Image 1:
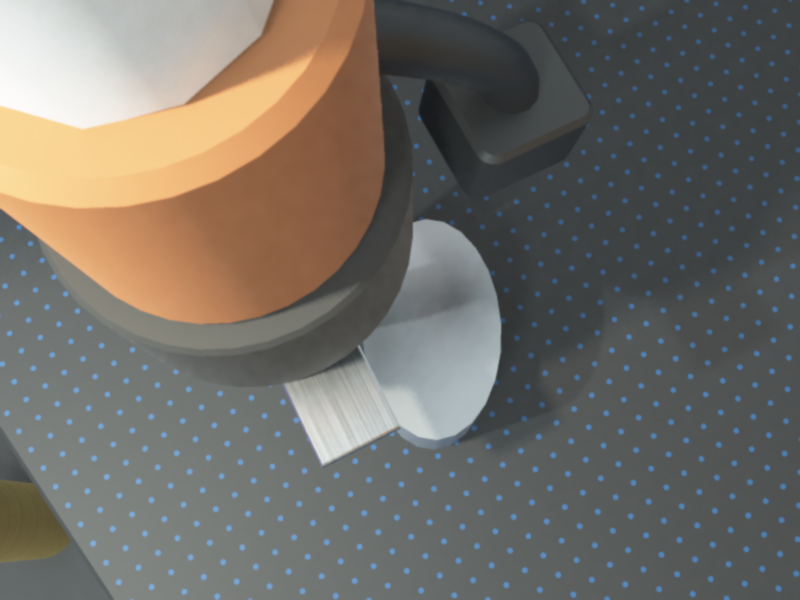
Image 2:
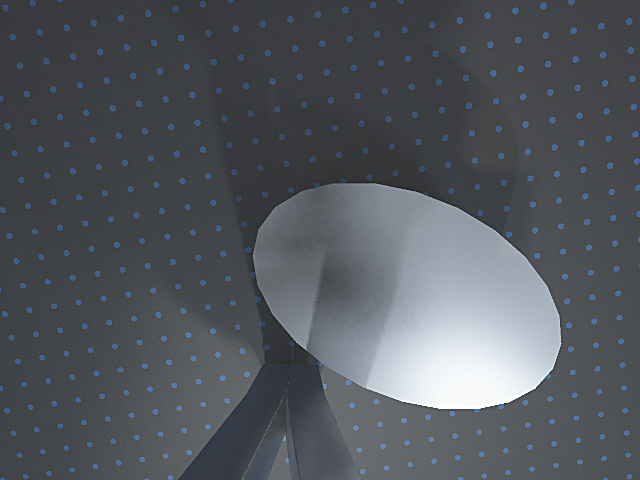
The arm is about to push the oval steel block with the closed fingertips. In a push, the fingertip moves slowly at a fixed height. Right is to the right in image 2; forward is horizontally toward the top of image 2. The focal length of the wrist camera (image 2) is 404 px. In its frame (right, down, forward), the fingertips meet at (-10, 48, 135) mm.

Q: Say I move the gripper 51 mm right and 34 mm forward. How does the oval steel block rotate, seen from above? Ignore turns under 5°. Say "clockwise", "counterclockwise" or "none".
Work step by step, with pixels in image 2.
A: The push goes from (290, 382) to (447, 284).
In image 2, it goes mostly right.
The center of mass is at (393, 279). Projected to the push's height, it's at (385, 269).
The push's line passes below the center of mass.
Pushing right, below the center of mass, turns it counterclockwise.
Answer: counterclockwise
